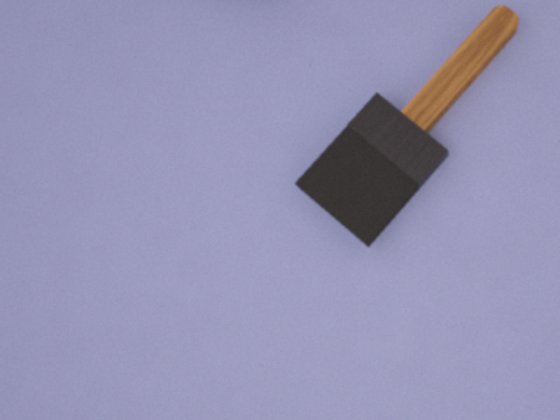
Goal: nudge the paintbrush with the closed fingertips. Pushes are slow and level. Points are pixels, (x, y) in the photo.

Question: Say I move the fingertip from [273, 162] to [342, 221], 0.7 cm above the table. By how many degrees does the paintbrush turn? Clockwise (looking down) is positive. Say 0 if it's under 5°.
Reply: -25
